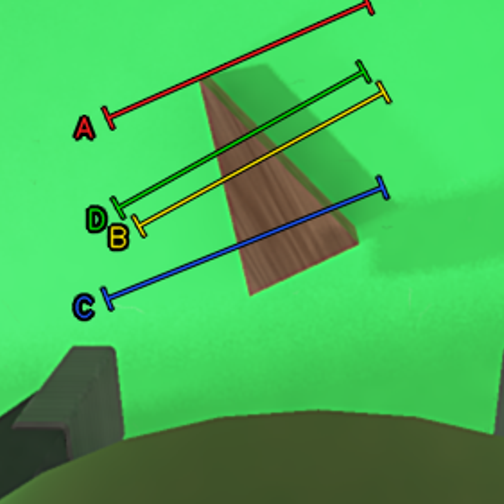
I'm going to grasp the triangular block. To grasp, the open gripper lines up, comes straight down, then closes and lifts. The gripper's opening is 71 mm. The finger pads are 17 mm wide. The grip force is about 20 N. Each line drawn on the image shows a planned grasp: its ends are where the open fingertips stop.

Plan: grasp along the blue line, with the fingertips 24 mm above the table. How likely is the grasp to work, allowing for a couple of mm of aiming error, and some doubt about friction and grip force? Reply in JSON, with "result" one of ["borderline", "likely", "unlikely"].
{"result": "unlikely"}
